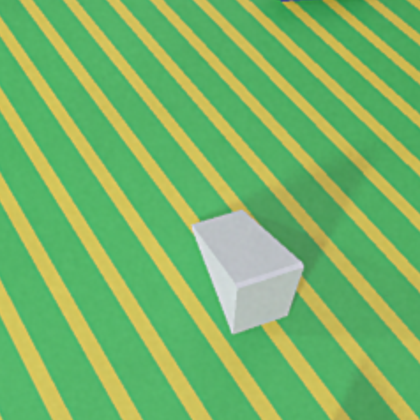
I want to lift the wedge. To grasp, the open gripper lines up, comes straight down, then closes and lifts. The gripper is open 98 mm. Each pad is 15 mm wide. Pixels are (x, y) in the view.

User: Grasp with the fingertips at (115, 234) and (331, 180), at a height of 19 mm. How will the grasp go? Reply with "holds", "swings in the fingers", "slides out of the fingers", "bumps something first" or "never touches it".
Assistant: never touches it
